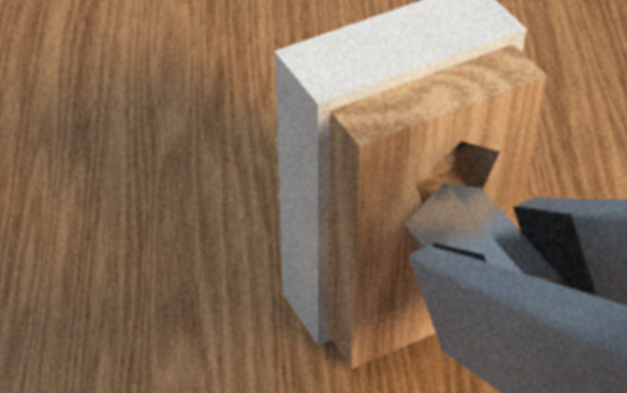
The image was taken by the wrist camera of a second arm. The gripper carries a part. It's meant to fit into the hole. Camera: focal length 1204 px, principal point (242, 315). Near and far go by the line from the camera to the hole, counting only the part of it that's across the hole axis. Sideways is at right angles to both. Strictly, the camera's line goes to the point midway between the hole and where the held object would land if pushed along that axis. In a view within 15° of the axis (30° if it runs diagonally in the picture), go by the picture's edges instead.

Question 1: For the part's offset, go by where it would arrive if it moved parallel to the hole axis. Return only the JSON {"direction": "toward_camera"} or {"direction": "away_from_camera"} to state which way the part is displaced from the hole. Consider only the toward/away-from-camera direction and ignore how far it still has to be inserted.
{"direction": "away_from_camera"}
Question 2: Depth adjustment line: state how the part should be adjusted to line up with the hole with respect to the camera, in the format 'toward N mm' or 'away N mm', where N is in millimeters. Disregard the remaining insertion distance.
toward 5.5 mm
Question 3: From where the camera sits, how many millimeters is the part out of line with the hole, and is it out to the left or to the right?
7.3 mm, to the left
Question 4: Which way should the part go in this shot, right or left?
It should go right.
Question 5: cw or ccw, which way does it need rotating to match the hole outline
cw
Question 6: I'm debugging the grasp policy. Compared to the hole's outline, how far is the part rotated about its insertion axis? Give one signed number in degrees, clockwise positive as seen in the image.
-4°
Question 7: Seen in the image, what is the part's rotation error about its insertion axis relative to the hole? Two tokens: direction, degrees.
anticlockwise 4
